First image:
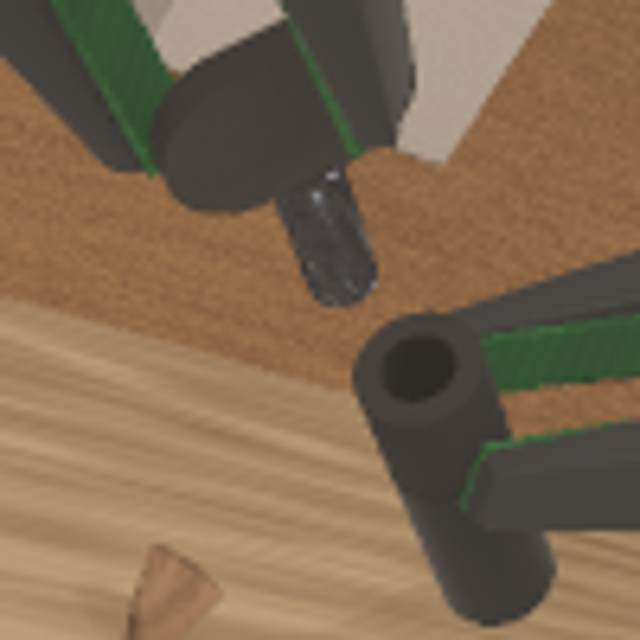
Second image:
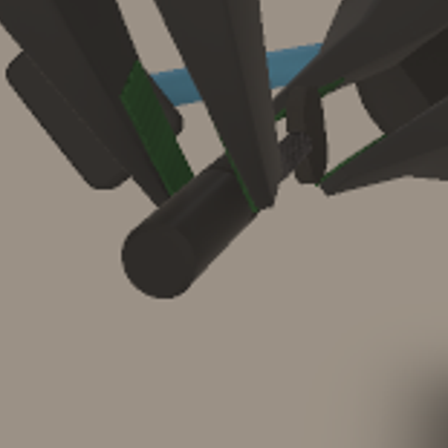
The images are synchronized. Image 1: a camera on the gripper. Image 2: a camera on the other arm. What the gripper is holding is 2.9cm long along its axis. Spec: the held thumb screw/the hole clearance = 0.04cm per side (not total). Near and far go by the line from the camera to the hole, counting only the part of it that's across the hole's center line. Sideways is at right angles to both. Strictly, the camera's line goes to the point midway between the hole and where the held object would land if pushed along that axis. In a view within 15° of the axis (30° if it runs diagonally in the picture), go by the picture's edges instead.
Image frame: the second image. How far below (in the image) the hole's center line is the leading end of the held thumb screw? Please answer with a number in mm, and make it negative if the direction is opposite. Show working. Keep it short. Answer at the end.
Tip at [274, 168], hole at [244, 179]
Gap along the axis ≈ 16.6 mm
Pushed straight in, it lands at [243, 197]
Its miss has a component of 17.9 px toward the bottom of the picture
Scale that way ≈ 5.62 px/mm
Offset = 17.9 / 5.62 = 3.2 mm
Answer: +3.2

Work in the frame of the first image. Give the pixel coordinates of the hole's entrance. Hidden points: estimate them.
[418, 368]

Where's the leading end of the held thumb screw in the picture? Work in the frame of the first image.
[344, 280]

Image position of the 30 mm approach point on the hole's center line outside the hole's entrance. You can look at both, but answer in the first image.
[338, 152]

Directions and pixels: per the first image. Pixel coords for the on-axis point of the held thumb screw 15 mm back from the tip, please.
[302, 166]

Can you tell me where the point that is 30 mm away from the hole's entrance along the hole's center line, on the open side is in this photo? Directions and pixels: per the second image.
[297, 132]

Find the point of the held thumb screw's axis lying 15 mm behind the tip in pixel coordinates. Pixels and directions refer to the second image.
[297, 144]

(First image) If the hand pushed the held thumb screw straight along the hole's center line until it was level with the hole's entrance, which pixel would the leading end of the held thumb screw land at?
[388, 391]
